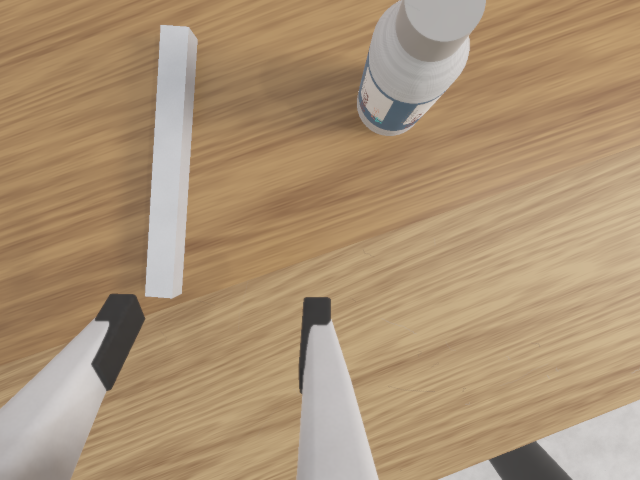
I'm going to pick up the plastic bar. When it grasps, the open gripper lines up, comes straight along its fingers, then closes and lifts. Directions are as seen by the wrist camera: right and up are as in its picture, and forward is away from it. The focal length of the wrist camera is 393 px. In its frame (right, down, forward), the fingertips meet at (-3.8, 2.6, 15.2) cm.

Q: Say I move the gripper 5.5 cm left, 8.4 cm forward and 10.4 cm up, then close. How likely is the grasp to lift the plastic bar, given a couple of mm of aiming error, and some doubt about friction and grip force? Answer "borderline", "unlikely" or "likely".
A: borderline

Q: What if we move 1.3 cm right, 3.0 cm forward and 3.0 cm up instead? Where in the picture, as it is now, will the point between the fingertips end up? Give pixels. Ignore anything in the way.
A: (267, 232)

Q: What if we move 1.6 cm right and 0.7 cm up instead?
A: (263, 289)

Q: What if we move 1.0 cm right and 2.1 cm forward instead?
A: (257, 300)

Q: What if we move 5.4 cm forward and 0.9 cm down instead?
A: (247, 307)

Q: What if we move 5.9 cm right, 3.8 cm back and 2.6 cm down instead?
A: (393, 421)

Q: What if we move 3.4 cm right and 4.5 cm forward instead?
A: (312, 292)

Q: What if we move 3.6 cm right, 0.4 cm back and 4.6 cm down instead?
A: (316, 431)

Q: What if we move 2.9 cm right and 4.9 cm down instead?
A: (297, 435)
